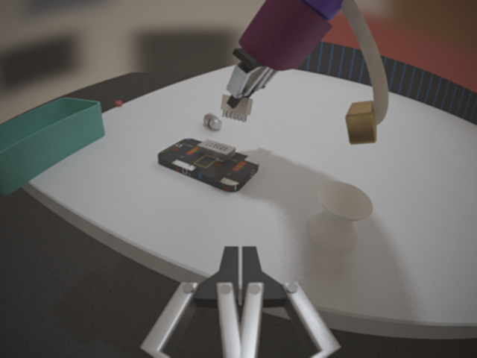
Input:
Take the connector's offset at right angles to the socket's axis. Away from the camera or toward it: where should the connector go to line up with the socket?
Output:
Away from it
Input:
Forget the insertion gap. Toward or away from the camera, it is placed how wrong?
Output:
Too much toward the camera
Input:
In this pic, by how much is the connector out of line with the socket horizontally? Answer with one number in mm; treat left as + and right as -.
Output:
-18.7 mm
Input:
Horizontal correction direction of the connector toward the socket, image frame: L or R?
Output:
L
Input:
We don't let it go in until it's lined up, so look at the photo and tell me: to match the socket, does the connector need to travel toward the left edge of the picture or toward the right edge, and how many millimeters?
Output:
Toward the left edge, 18.7 mm
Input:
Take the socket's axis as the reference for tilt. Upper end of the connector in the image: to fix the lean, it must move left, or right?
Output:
left
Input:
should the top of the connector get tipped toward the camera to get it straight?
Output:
yes
